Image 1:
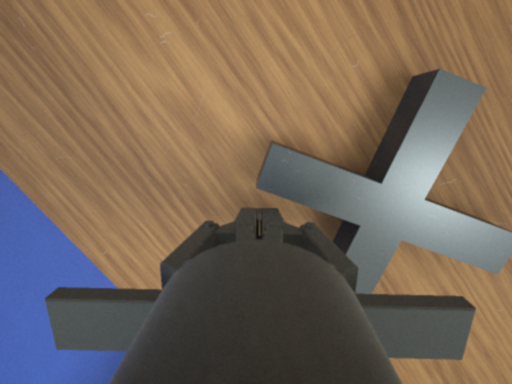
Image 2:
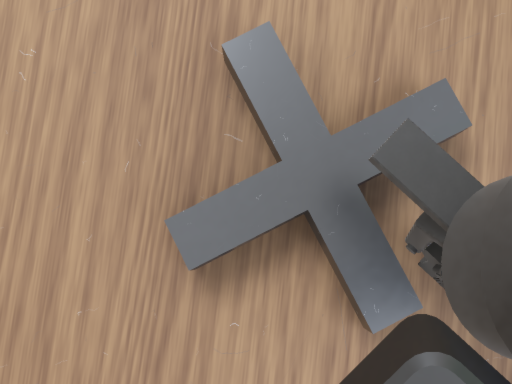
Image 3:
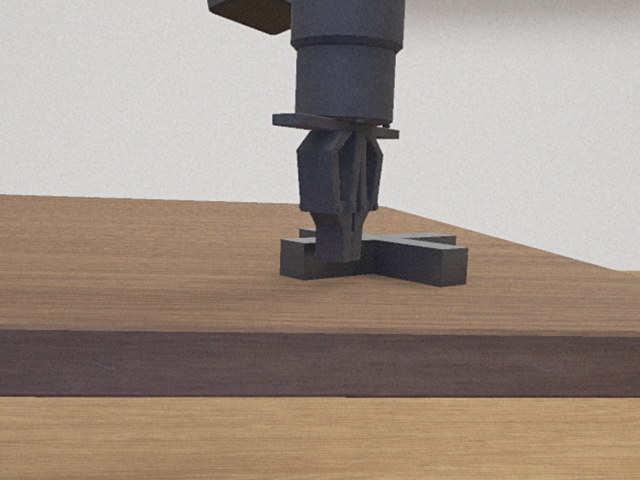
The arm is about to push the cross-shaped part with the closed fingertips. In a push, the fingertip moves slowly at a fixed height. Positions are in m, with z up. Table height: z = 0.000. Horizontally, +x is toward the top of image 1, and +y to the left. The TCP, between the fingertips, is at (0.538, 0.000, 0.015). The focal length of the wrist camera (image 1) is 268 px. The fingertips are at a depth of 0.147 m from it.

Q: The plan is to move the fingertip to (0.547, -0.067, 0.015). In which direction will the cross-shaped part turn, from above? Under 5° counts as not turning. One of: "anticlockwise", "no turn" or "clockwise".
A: no turn
